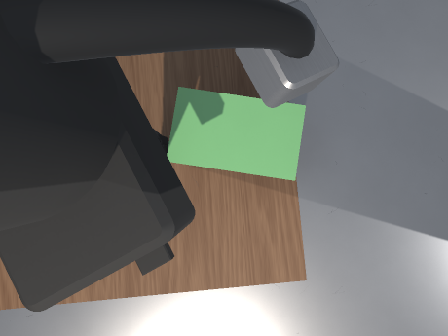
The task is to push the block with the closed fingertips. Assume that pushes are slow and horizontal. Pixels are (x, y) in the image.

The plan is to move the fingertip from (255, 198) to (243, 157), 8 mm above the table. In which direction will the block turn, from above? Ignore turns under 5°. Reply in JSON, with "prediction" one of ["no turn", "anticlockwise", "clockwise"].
{"prediction": "no turn"}
